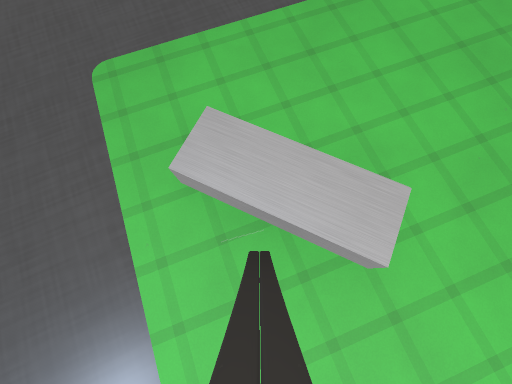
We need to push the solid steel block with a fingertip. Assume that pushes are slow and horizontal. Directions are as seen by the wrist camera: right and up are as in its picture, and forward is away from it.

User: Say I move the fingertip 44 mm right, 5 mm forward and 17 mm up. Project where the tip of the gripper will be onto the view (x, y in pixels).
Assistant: [345, 221]

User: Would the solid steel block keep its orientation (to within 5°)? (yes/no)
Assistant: no
